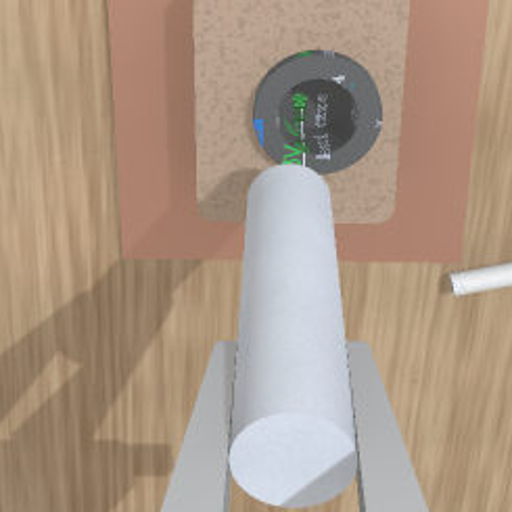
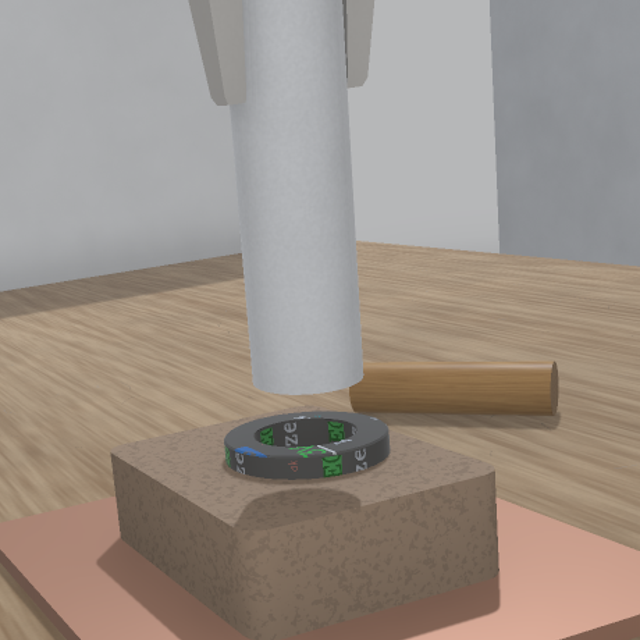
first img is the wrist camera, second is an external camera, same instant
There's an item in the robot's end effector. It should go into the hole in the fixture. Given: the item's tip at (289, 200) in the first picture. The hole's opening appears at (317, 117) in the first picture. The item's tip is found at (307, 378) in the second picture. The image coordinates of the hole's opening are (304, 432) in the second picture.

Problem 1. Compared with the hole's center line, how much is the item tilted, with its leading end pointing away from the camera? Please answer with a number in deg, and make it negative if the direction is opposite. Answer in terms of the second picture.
3
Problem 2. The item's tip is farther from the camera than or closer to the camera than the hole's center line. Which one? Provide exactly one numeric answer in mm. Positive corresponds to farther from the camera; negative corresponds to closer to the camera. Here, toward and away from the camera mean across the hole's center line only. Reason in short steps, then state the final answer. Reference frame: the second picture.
The second picture: leading end at (307, 378), hole at (304, 432)
The first picture: leading end at (289, 200), hole at (317, 117)
Let g be the gap along the axis, d the offset away from the second picture's camera, and s the offset to the right in the second picture
s ≈ 1.5 mm
In the second picture it looks 10.8 mm out along the axis: 0.96 g + 0.27 d = 10.8
In the first picture it looks 20.7 mm out along the axis: 0.39 g - 0.71 d + 0.59 s = 20.7
Solving: g = 16.5 mm, d = -18.8 mm
=> -18.8
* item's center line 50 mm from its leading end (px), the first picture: (291, 324)
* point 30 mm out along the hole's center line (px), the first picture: (325, 164)
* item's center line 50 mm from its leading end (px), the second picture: (290, 128)
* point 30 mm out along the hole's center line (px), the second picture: (294, 299)
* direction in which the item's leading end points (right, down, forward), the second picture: [0.12, 0.96, 0.27]
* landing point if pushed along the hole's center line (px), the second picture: (313, 456)
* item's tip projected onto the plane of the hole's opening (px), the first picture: (287, 172)
